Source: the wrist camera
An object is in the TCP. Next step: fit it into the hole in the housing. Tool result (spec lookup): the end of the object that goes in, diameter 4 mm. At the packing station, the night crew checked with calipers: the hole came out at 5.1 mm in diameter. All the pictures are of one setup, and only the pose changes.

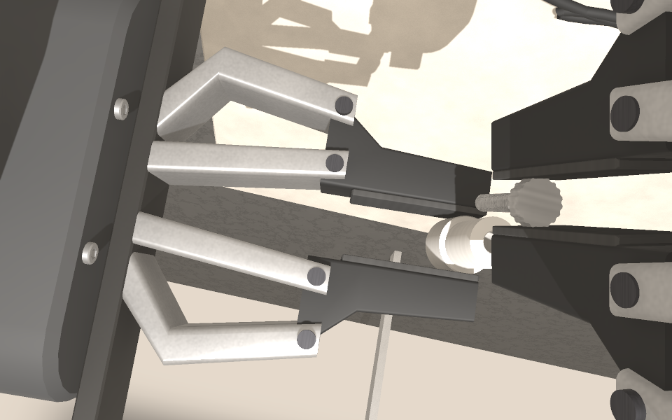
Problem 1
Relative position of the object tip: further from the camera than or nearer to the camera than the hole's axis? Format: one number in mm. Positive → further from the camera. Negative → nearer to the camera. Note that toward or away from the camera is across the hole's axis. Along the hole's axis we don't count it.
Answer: -3.1

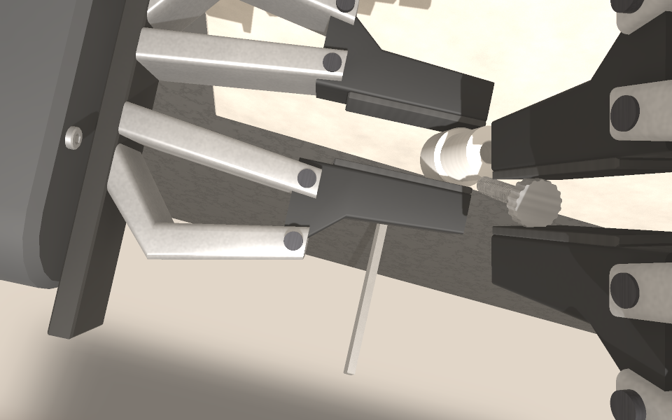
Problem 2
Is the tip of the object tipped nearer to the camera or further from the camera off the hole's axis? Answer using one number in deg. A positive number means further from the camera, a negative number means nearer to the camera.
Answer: 2
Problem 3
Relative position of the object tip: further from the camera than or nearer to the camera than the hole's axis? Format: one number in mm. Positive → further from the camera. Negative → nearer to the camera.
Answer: -2.8

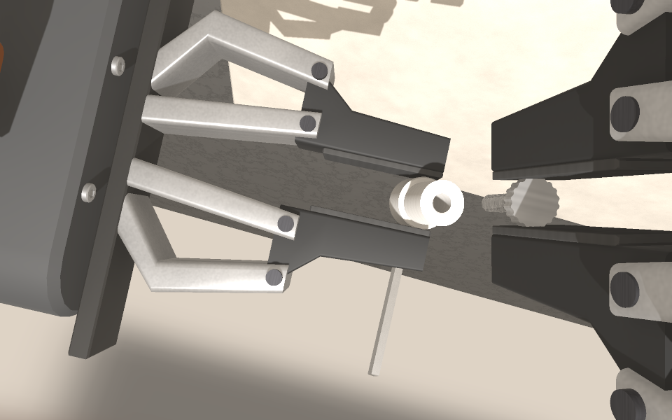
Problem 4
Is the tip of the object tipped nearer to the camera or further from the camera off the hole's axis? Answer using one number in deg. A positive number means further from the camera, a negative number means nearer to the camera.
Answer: 4
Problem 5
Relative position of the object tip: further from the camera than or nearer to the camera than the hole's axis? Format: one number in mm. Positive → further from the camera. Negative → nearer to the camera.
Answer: 3.2

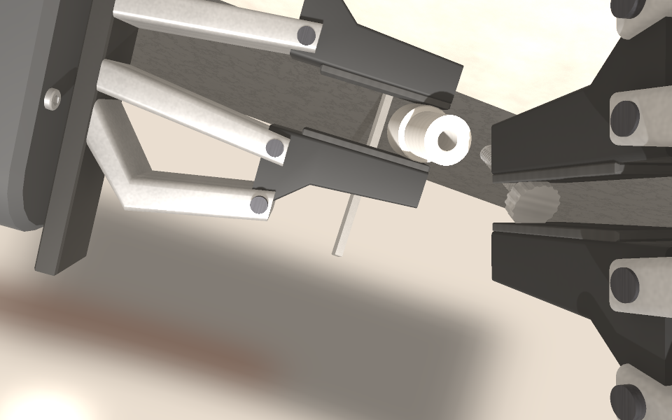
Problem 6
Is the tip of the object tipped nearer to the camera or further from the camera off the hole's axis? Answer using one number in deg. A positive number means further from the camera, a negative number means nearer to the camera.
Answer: -5
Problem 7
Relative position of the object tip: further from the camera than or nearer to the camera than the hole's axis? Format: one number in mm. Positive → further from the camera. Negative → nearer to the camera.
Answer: 4.2
